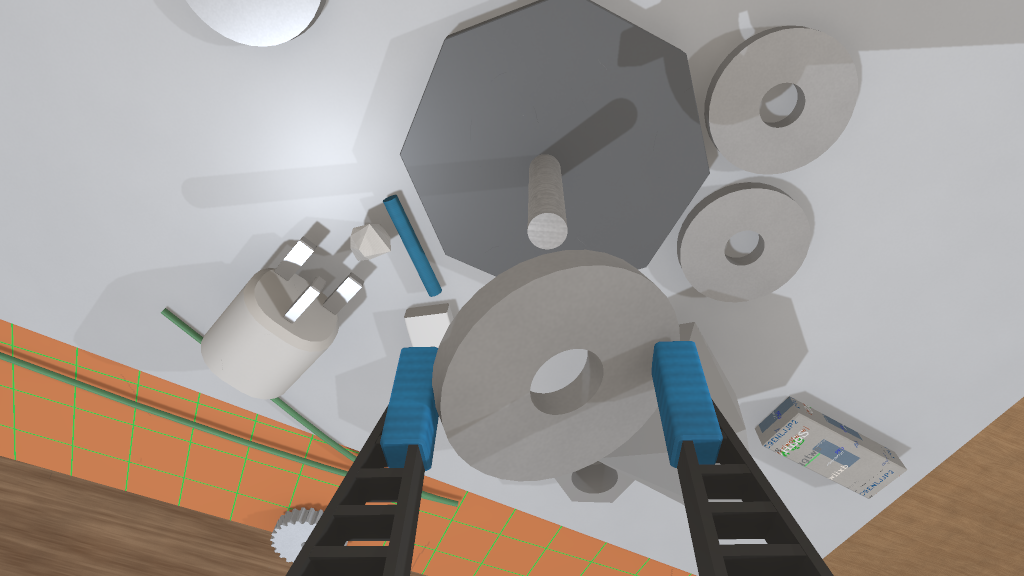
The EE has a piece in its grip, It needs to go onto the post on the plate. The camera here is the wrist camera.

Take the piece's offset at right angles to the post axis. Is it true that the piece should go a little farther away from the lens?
No

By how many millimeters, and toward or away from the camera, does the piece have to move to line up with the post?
1.1 mm toward the camera.

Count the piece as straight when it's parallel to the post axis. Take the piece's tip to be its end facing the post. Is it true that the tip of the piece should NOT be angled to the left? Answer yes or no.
yes
